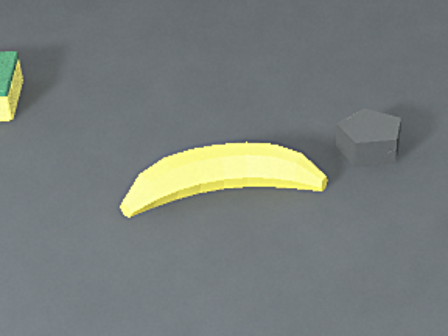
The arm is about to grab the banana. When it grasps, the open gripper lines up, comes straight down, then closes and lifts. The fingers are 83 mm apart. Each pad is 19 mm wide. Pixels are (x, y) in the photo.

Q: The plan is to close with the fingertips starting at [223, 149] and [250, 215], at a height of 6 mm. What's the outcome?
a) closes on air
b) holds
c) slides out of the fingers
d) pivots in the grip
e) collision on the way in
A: b
